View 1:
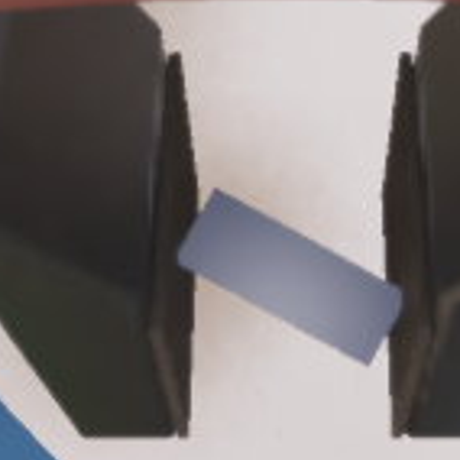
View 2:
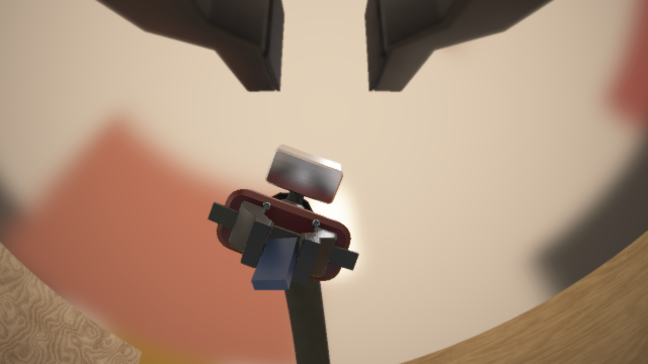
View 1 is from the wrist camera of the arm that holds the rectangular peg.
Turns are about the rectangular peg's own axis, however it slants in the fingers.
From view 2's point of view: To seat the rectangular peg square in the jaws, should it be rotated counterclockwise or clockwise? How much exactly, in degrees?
clockwise, 29°

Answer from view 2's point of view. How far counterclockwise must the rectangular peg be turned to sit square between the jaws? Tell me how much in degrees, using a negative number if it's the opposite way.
-29

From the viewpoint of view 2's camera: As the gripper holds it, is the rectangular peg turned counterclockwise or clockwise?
counterclockwise

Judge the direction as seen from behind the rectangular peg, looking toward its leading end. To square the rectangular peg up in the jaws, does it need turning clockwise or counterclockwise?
counterclockwise
